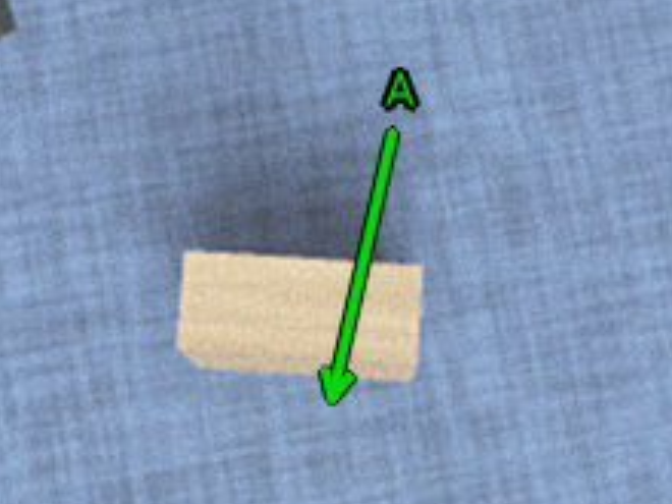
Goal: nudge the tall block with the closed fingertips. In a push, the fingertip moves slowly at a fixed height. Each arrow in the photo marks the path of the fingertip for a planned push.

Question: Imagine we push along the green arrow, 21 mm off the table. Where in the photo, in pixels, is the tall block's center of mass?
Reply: (304, 320)

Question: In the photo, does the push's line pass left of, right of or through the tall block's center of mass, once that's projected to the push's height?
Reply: Right of it

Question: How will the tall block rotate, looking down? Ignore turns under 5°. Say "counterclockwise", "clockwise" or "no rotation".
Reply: clockwise
